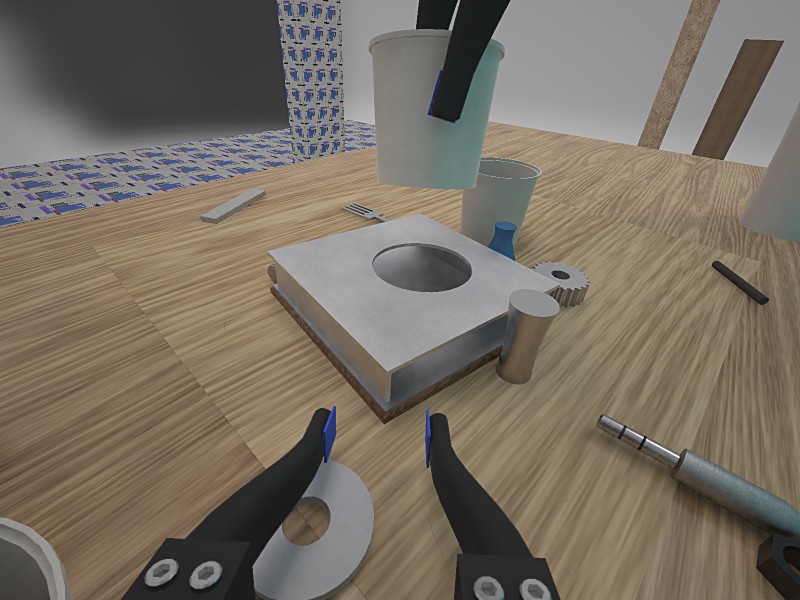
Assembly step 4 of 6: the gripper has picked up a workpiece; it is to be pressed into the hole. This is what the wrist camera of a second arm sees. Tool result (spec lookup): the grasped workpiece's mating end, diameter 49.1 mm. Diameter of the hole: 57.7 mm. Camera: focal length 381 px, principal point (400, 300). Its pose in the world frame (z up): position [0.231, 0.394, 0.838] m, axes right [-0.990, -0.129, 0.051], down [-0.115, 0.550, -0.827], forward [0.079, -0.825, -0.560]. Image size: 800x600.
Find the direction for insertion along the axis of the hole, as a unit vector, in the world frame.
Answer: [0.00, 0.00, -1.00]

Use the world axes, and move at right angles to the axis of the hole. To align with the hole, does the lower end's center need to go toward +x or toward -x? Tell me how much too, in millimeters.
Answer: -x, 2 mm

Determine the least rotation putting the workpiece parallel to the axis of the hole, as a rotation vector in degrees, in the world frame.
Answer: [-13, -1, 0]

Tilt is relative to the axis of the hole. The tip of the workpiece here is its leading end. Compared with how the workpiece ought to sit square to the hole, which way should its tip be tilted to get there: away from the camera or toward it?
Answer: Away from the camera

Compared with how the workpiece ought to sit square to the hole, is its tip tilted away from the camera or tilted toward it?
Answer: Toward it

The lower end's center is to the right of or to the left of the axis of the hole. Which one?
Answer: left

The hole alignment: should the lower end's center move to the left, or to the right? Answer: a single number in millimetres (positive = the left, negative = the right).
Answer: -2

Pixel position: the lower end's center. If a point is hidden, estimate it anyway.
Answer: (426, 184)

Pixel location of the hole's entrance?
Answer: (422, 265)

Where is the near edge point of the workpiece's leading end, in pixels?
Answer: (425, 188)

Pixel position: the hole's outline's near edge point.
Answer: (419, 291)

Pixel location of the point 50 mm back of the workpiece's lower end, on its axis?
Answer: (434, 70)

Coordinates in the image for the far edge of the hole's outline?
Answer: (423, 243)

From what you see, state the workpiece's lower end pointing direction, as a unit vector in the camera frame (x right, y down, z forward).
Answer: [-0.05, 0.93, 0.36]

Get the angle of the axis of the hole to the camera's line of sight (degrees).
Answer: 61.4°

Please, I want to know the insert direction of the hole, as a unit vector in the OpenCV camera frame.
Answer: [-0.05, 0.83, 0.56]

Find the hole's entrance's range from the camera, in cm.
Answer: 22.1 cm

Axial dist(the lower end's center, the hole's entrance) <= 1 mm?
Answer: no

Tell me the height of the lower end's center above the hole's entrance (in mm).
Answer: 47 mm

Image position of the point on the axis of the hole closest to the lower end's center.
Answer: (429, 183)

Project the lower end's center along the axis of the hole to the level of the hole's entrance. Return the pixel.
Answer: (418, 266)
